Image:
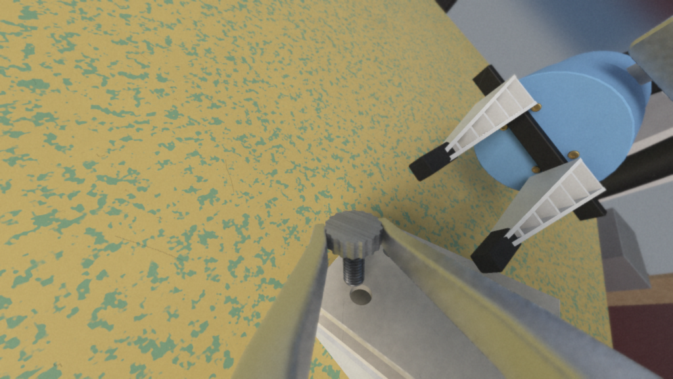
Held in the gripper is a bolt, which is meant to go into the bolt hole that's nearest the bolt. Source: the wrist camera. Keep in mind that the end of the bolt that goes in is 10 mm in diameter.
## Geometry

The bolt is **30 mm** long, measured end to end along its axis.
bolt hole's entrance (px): (360, 294)
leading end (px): (353, 278)
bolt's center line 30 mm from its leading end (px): (353, 224)
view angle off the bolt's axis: 44 degrees
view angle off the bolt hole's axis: 32 degrees
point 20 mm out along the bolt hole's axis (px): (362, 266)
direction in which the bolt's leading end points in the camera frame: [0.04, 0.90, 0.43]
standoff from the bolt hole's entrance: 4 mm
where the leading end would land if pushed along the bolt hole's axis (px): (353, 283)
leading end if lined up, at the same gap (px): (361, 289)

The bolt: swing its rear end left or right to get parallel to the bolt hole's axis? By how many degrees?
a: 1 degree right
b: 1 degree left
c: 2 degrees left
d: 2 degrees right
d

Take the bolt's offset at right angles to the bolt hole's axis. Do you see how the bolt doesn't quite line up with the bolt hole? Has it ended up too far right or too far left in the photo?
It's ended up too far left.

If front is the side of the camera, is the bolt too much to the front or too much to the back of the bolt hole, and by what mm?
Too much to the back, 5 mm.

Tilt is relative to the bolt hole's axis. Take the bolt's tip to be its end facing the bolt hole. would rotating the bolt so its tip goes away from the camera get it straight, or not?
yes

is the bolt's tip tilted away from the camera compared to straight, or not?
no
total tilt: 9 degrees
